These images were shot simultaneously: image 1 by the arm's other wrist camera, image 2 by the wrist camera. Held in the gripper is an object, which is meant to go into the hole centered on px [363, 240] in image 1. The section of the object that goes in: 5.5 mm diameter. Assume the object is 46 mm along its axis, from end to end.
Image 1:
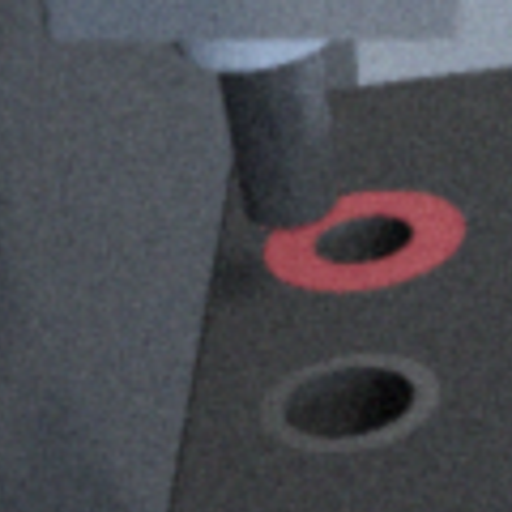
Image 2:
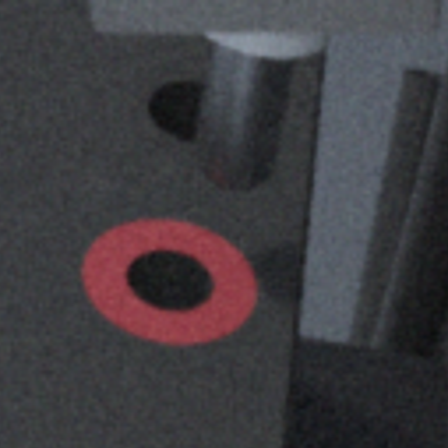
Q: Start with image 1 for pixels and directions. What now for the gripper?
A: Swing the object's rear end 6 degrees further from the camera, pivoting on its tip. Shift the object 3.7 mm to the right and 5.4 mm further from the camera. Then slide it straight in.
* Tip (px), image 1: (294, 213)
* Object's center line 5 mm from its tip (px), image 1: (279, 129)
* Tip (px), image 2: (232, 173)
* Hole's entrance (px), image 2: (170, 280)
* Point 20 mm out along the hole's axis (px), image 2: (208, 12)
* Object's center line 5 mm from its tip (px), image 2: (244, 104)
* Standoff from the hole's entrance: 4.9 mm
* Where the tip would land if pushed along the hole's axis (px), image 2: (222, 232)
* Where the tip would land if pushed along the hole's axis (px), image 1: (306, 294)

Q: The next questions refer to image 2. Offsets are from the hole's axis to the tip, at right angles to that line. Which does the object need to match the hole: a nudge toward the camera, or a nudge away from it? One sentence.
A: It needs a nudge toward the camera.

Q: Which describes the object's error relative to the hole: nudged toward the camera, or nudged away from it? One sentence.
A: It's nudged away from the camera.
